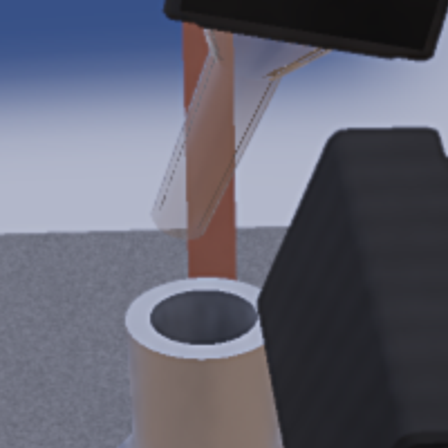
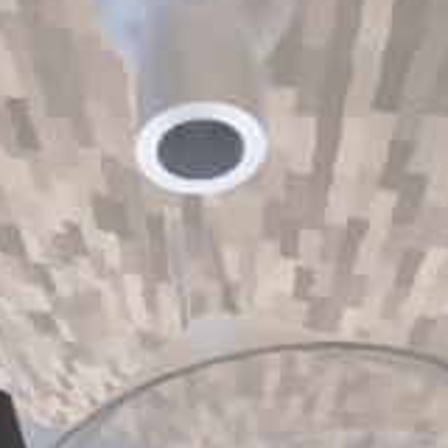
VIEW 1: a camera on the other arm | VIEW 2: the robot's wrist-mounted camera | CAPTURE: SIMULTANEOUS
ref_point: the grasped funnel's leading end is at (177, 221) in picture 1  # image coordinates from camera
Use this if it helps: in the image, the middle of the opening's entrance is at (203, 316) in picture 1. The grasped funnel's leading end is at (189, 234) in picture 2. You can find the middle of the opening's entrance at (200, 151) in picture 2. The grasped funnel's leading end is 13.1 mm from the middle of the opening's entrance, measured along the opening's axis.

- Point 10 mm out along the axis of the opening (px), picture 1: (201, 250)
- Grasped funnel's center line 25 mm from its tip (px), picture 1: (248, 57)
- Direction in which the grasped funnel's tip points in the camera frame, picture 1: [-0.20, 0.74, 0.65]
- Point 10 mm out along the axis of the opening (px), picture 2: (202, 205)
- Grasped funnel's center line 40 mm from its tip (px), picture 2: (235, 419)
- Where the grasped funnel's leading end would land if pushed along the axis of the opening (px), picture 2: (186, 164)
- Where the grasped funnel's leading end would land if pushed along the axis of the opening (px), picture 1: (181, 307)
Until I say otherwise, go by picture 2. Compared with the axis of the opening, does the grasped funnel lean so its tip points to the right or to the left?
Left
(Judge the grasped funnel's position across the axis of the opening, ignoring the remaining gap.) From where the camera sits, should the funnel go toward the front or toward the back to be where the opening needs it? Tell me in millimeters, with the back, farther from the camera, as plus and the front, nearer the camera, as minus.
-2.9 mm
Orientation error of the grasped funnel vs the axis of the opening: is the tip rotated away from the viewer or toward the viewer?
Away
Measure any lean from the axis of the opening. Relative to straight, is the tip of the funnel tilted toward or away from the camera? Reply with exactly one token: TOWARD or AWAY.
AWAY
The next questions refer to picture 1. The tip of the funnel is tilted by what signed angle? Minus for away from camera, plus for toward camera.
-9°
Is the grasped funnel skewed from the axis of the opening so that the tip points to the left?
Yes
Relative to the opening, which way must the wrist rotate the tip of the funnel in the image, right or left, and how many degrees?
Right, 21 degrees
